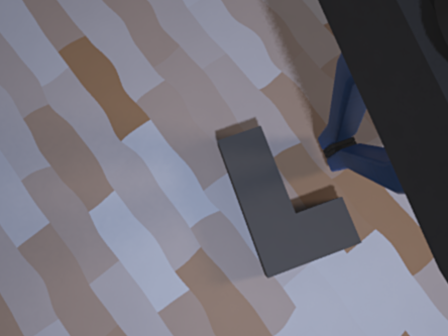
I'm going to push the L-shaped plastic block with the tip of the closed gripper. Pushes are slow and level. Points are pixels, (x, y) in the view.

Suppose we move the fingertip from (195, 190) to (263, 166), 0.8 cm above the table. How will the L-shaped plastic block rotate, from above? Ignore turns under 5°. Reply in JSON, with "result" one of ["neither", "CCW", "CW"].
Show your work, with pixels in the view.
In the view, it goes mostly right.
The center of mass is at (278, 206).
The push's line passes above the center of mass.
Pushing right, above the center of mass, turns it clockwise.
Answer: {"result": "CW"}
